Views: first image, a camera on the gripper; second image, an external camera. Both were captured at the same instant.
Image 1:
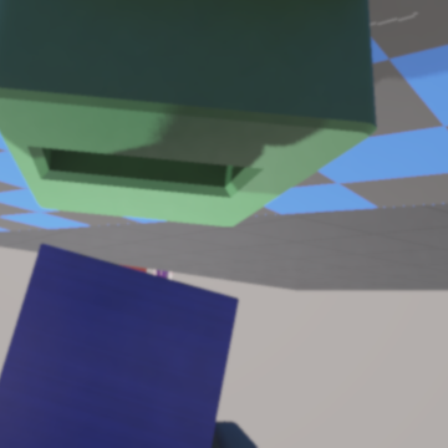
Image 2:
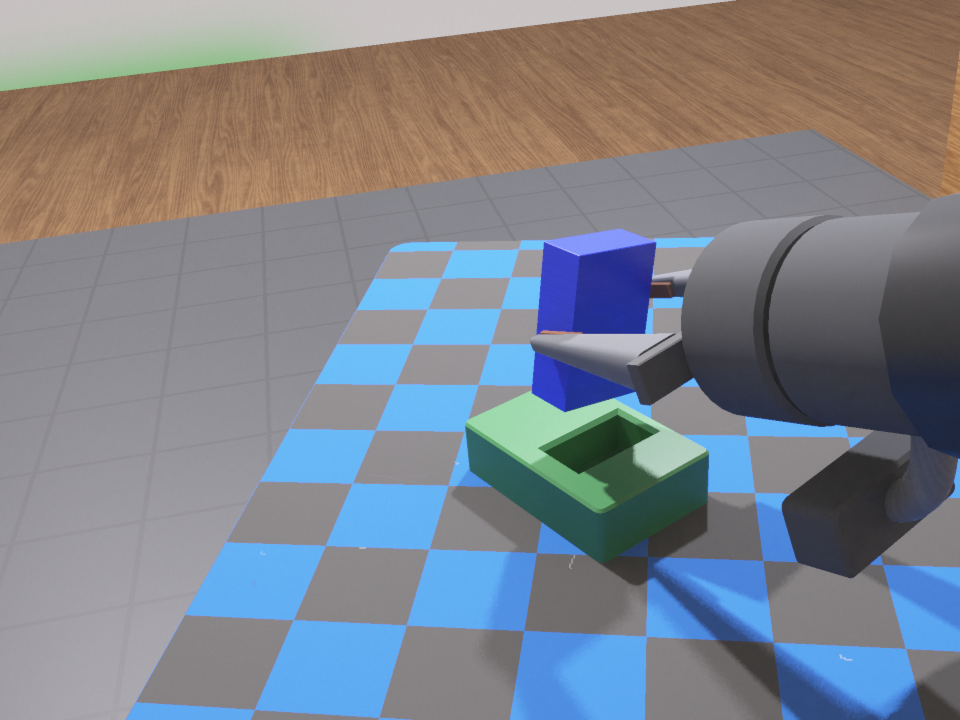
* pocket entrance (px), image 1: (139, 174)
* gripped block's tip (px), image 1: (135, 273)
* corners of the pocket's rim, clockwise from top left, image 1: (37, 149), (251, 170), (224, 195), (48, 178)
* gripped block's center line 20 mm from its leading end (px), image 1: (112, 365)
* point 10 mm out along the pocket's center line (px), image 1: (136, 218)
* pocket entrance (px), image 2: (599, 439)
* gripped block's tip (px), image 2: (585, 392)
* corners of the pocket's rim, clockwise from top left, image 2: (543, 448), (617, 410), (654, 431), (579, 470)
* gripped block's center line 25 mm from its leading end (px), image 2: (590, 339)
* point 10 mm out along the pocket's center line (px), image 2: (598, 420)
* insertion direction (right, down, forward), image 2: [0.08, 0.87, 0.48]
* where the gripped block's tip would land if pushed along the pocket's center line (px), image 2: (586, 434)
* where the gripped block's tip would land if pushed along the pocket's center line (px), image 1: (142, 182)
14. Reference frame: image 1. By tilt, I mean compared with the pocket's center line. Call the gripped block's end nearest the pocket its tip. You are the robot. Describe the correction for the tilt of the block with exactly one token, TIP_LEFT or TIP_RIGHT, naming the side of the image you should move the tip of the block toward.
TIP_LEFT
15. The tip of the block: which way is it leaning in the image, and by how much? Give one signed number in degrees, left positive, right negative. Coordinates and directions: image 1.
-10°
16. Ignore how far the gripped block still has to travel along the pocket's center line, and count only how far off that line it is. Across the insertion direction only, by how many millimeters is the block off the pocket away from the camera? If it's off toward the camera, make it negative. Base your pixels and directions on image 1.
+7 mm
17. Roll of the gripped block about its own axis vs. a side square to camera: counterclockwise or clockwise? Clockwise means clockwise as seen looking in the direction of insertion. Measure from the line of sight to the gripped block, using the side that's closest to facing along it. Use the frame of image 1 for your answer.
clockwise
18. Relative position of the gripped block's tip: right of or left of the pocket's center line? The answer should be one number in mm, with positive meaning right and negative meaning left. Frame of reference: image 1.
1
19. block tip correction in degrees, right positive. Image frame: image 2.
7
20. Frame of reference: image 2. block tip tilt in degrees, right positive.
-7
